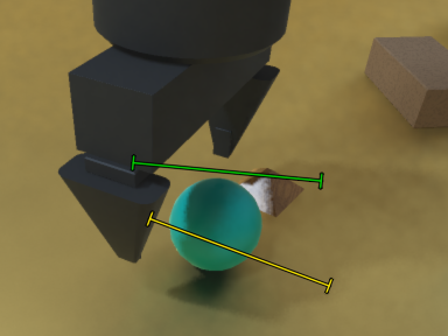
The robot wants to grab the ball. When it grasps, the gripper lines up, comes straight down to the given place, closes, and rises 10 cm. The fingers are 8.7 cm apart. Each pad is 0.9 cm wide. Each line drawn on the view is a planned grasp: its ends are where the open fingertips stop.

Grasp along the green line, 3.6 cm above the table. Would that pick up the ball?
No
